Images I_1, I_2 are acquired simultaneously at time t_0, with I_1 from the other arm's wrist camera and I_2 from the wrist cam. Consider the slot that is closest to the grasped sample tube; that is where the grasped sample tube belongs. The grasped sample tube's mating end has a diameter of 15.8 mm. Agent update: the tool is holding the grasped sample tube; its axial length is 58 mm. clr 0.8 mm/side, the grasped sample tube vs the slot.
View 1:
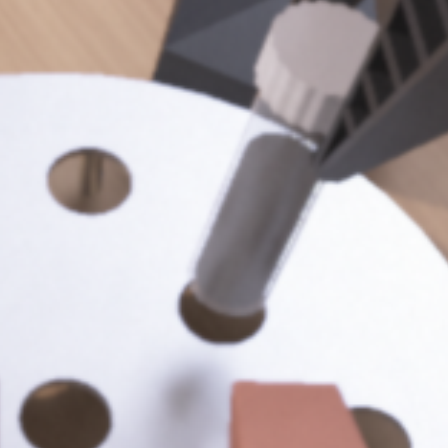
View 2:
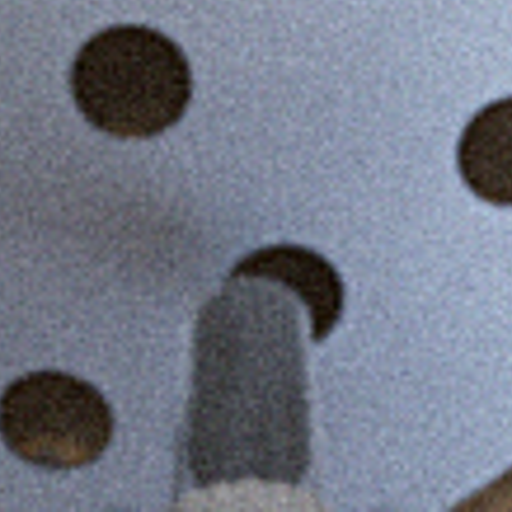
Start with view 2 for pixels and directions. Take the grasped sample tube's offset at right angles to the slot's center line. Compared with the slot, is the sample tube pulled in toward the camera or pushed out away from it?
Pulled in
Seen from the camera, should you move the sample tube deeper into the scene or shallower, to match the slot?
Deeper
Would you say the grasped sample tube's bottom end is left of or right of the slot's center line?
left
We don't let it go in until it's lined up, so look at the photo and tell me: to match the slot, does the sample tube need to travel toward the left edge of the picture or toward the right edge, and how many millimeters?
Toward the right edge, 4.9 mm
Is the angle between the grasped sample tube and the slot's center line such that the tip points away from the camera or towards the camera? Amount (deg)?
towards, 9.5°
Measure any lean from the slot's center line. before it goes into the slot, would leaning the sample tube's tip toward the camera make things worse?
yes
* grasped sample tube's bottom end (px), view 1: [227, 283]
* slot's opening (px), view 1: [222, 307]
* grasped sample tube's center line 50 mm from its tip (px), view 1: [316, 87]
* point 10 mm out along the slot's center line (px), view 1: [228, 276]
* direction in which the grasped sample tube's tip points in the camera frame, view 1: [-0.20, 0.51, 0.84]
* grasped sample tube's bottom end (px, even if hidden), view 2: [246, 323]
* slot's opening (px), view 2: [283, 298]
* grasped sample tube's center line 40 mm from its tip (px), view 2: [248, 496]
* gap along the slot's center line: 14.9 mm
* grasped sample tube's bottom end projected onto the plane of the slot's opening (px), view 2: [248, 289]
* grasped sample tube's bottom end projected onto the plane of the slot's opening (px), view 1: [218, 330]
